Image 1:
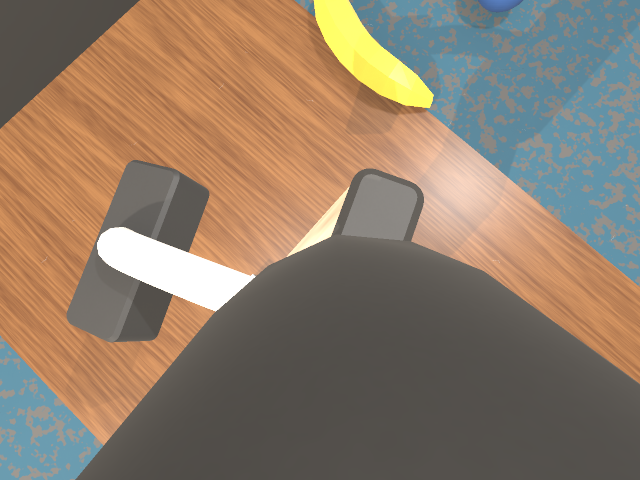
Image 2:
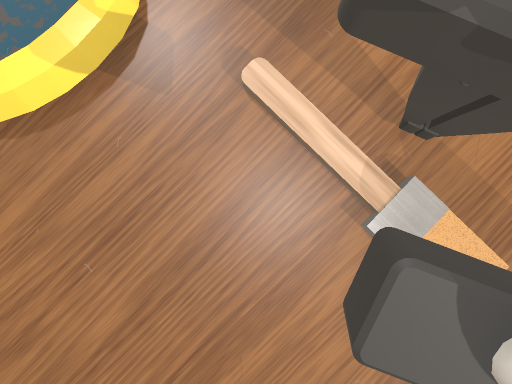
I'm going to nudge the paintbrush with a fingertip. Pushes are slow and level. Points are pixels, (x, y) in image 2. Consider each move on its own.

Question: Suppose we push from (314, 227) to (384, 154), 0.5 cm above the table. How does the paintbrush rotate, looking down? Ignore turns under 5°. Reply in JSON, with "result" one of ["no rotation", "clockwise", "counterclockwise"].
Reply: {"result": "clockwise"}

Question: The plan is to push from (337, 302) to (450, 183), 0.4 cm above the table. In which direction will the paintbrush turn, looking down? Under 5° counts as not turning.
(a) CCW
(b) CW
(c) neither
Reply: a

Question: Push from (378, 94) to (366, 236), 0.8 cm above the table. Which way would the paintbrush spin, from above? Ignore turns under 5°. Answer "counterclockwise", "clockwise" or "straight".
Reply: counterclockwise
